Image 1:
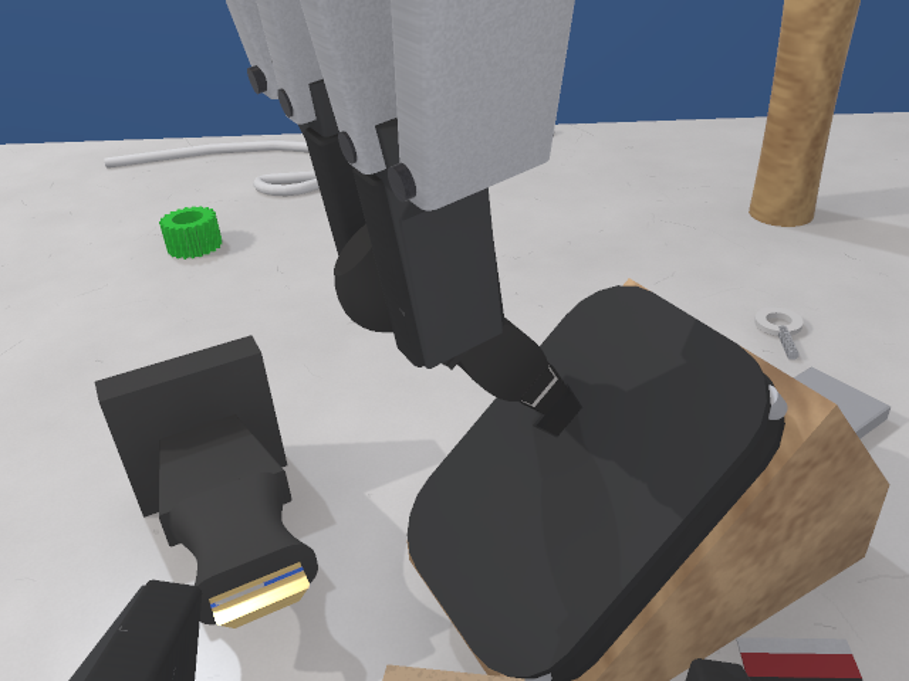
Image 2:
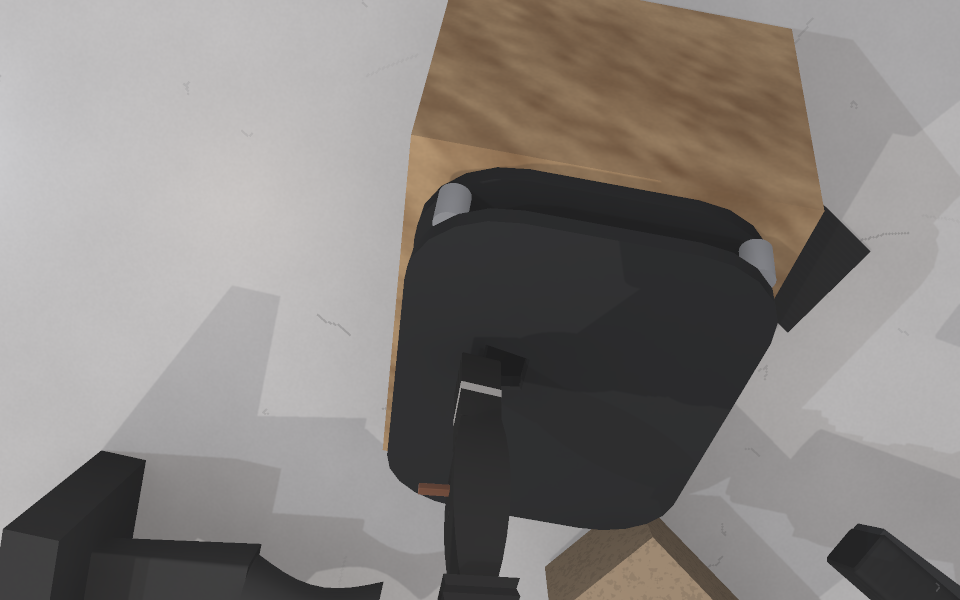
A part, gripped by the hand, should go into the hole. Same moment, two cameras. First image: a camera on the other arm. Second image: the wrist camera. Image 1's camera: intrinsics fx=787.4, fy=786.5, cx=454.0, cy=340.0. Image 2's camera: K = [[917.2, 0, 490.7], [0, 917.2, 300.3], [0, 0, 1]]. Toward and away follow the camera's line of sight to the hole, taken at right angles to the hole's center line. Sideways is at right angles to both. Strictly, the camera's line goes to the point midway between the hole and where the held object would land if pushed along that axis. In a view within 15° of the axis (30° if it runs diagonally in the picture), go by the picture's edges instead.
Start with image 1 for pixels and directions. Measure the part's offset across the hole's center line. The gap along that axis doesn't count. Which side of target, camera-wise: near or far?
Far.
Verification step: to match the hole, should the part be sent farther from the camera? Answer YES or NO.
NO
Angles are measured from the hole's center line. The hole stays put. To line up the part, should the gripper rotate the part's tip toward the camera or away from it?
Rotate the tip 7° toward the camera.
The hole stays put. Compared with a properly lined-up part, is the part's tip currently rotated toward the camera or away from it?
The tip is rotated 7° away from the camera.
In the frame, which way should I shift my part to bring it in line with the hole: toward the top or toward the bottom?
bottom
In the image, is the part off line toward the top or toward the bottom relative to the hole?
Toward the top
